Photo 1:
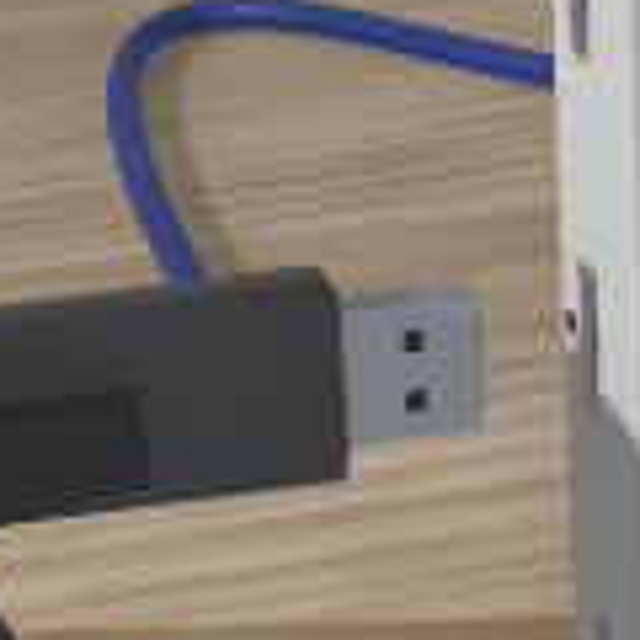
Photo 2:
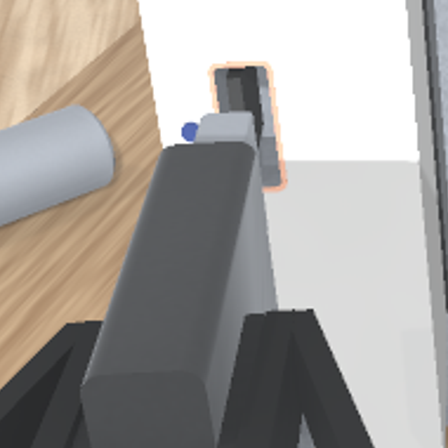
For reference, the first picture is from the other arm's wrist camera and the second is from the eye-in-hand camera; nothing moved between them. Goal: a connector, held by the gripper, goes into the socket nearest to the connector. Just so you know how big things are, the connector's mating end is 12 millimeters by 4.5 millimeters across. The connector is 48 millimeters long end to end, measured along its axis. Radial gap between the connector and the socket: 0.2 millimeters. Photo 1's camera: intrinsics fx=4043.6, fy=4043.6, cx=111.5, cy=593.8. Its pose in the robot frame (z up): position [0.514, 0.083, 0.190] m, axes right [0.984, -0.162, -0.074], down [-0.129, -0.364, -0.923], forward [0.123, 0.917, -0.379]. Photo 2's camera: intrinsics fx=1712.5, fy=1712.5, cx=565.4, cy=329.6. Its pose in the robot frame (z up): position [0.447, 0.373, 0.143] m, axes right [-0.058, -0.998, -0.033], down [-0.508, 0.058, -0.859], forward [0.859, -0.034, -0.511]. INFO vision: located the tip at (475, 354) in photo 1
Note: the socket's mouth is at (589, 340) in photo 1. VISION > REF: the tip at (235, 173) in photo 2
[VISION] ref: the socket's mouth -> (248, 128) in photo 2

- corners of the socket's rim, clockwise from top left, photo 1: (579, 261), (595, 278), (599, 419), (583, 400)
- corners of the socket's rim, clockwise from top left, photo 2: (212, 68), (266, 65), (282, 186), (230, 189)
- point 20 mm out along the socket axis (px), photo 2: (224, 224)
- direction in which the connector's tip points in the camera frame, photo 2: [-0.06, -0.51, 0.86]
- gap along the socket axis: 0.0099 m
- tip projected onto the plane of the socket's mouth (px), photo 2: (247, 128)
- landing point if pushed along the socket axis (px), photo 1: (589, 340)
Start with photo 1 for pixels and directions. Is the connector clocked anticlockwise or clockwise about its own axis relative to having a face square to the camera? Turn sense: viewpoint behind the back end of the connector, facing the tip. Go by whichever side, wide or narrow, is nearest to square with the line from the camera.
clockwise
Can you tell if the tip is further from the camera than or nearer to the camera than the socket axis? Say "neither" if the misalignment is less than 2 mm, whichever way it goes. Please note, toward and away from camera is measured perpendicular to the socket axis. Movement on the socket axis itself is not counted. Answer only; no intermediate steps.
neither
